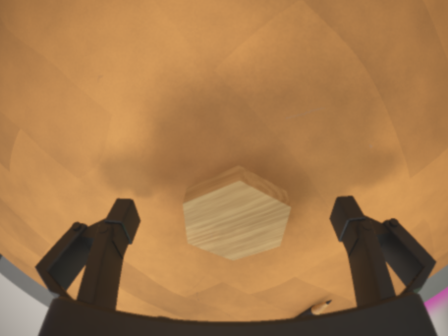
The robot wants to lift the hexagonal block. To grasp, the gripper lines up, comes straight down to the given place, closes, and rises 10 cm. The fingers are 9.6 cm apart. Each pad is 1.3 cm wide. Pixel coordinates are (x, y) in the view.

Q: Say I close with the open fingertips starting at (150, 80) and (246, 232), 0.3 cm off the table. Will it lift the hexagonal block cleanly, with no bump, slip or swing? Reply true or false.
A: false
